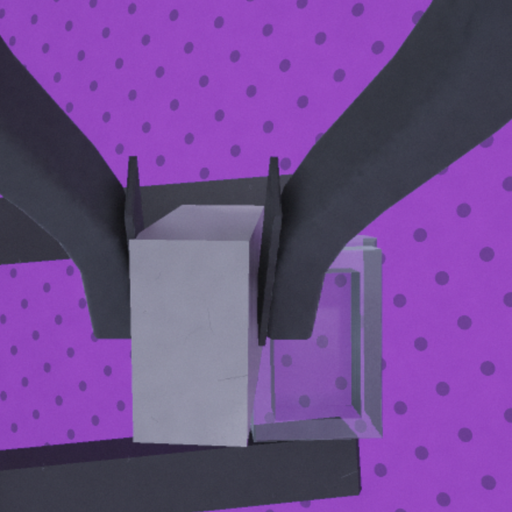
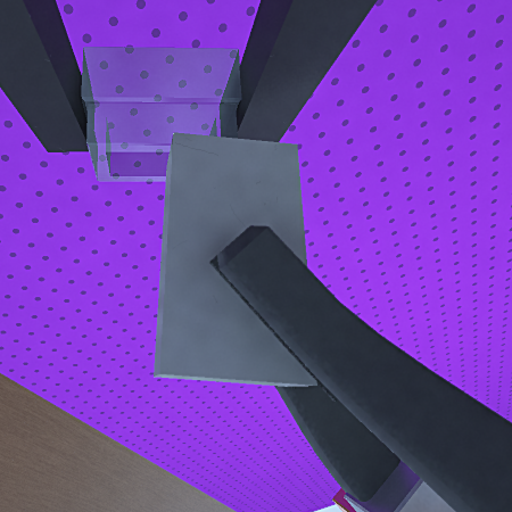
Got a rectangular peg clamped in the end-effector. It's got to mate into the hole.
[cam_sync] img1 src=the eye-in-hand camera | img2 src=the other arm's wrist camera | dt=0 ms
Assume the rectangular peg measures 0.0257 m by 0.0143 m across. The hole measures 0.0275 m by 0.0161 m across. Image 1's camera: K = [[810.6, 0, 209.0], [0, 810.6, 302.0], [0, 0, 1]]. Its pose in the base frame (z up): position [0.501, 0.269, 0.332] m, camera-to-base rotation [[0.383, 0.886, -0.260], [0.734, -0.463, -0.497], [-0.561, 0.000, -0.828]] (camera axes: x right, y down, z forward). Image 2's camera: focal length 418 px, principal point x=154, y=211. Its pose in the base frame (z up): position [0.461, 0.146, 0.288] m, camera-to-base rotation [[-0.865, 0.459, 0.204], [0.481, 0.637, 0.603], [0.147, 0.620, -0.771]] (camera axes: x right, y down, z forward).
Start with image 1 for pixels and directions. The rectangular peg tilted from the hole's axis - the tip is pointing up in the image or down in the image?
up
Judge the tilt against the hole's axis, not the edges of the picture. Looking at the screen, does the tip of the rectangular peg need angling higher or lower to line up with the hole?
Lower
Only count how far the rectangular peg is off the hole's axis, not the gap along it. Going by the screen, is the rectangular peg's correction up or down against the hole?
The correction is down on the screen.
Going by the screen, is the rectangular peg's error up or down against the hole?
The error is up on the screen.
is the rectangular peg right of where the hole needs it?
no
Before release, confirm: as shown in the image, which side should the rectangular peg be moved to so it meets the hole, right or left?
Right
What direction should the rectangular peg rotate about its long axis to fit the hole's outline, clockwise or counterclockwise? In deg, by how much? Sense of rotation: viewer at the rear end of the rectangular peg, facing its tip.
2° counterclockwise
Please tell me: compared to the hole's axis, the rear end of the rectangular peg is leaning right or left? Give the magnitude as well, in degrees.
6° left
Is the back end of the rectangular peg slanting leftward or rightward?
It slants leftward.
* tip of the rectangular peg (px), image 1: x=222, y=278
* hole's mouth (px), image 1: x=317, y=347
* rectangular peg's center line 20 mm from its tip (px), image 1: x=211, y=301
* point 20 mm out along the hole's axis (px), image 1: x=334, y=369
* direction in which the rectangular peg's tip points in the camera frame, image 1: [0.10, -0.21, 0.97]
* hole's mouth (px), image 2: x=160, y=165
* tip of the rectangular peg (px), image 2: x=227, y=156
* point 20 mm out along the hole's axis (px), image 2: x=161, y=239
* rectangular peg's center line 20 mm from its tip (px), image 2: x=228, y=242
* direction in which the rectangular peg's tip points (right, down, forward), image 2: [0.07, -0.92, 0.40]
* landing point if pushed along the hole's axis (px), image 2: x=226, y=134
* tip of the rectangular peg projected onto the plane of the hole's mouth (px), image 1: x=222, y=275
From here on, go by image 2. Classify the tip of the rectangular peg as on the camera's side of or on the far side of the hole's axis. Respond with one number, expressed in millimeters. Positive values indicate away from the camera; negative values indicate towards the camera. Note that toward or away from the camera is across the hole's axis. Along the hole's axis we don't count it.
-15
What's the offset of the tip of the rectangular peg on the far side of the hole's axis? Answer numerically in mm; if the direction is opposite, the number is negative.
-15
